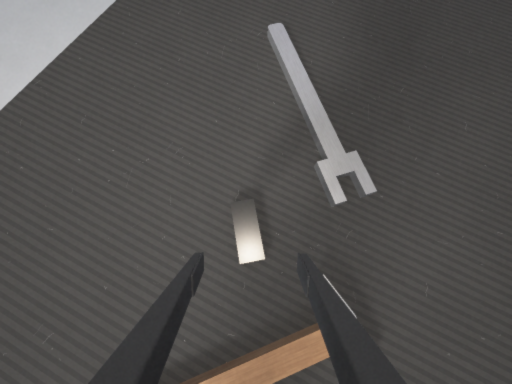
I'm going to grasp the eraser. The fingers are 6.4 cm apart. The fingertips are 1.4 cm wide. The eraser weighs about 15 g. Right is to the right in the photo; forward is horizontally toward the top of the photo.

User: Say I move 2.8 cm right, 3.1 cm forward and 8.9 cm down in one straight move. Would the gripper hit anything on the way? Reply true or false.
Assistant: true
